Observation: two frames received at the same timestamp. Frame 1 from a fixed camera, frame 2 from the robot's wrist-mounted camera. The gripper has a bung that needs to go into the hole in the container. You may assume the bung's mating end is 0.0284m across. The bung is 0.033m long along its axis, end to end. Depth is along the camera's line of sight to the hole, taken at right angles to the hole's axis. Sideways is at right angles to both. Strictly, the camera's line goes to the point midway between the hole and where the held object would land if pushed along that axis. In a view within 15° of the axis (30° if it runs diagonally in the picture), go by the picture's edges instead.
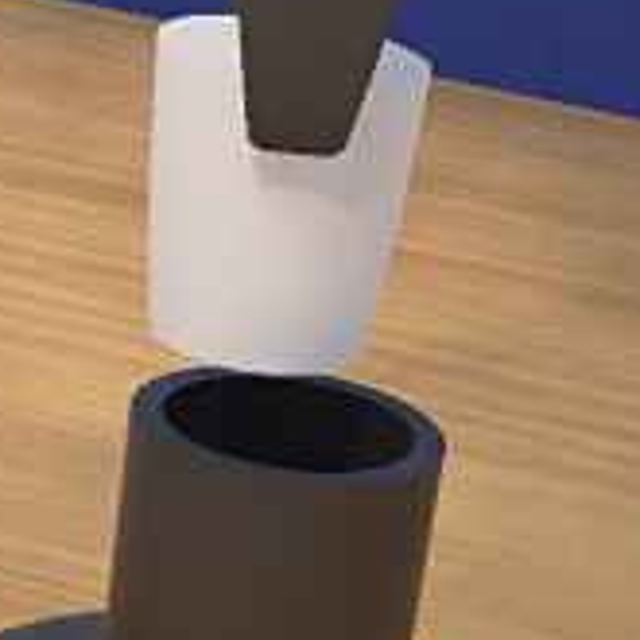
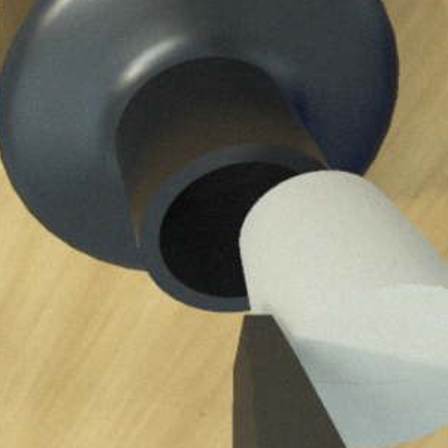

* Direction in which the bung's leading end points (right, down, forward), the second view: [0.01, -0.54, 0.84]
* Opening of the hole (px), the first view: (289,422)
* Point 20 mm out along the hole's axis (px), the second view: (271,305)

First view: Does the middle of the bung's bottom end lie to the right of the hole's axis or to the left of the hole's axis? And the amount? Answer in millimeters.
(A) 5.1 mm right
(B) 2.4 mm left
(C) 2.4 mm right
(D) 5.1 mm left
D

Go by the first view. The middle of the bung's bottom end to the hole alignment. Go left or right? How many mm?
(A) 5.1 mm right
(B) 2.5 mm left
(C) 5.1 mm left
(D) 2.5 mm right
A
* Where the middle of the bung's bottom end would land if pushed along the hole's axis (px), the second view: (304,213)
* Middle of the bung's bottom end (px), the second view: (314,234)
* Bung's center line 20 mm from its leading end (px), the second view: (354,310)

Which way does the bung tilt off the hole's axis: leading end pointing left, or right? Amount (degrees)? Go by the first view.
0 deg
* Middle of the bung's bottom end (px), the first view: (255,336)
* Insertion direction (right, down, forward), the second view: [0.01, -0.54, 0.84]
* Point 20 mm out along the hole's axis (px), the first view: (313,251)
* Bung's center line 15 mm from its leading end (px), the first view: (273,209)

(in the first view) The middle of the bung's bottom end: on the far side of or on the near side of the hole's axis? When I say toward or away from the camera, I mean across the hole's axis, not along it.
Far side
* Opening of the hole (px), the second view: (241,232)
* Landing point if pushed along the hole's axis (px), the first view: (248,387)
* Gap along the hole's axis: 6.2 mm
